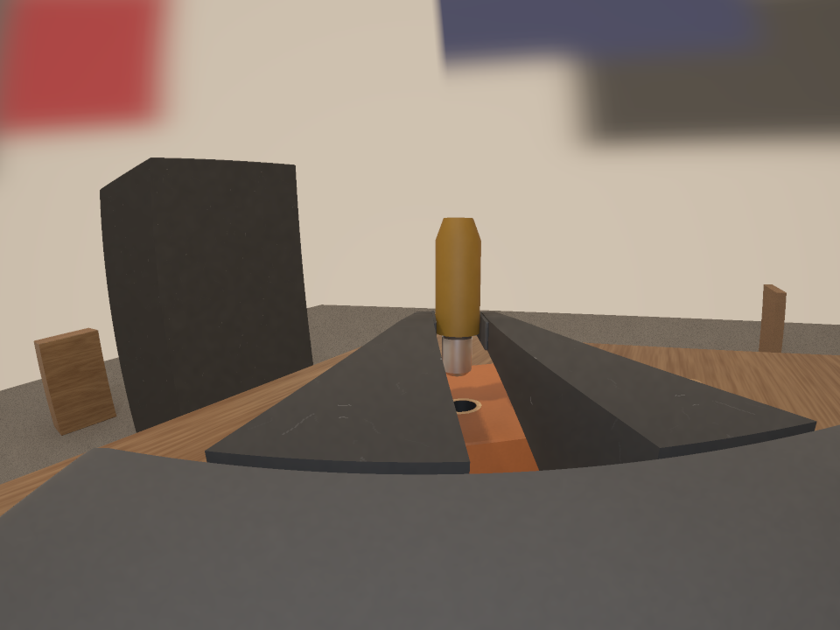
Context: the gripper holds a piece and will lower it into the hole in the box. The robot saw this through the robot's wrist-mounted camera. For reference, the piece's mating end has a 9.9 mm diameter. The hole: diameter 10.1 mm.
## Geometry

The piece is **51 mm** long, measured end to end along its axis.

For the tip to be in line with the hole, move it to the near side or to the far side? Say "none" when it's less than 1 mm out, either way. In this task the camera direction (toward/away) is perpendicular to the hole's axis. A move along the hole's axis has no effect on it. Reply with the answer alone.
Near side
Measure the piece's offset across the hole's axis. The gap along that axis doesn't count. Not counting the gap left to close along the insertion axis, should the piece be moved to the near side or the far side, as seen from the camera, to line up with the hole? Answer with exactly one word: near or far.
near
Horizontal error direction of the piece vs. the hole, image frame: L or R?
L
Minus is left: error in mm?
-1.1 mm
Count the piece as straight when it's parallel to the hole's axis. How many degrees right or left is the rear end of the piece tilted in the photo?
4° right.
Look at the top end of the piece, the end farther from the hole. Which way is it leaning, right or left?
Right
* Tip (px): (456,373)
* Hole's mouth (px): (461,406)
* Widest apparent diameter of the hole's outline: 31 px
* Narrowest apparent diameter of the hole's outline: 12 px
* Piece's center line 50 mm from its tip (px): (458,219)
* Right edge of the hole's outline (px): (476,405)
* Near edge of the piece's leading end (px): (456,376)
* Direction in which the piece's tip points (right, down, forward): [0.00, 0.98, 0.18]
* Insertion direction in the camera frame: [0.06, 0.98, 0.18]
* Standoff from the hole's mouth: 9.4 mm
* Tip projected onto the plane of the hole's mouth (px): (457,399)
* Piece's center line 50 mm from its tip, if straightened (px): (448,220)
